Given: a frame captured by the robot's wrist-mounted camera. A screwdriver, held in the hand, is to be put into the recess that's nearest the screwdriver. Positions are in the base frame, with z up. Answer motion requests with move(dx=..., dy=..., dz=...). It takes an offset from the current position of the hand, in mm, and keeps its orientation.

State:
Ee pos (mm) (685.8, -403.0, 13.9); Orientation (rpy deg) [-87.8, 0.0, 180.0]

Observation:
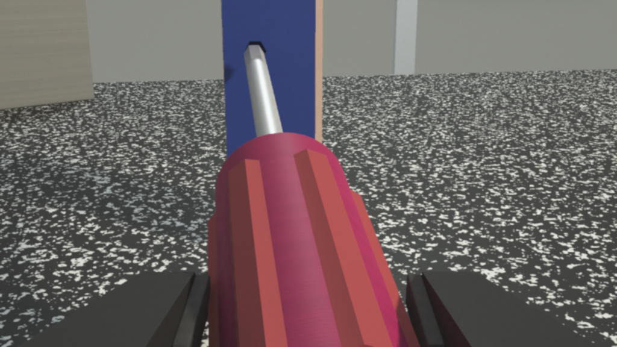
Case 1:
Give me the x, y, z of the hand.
(685.8, -403.0, 13.9)
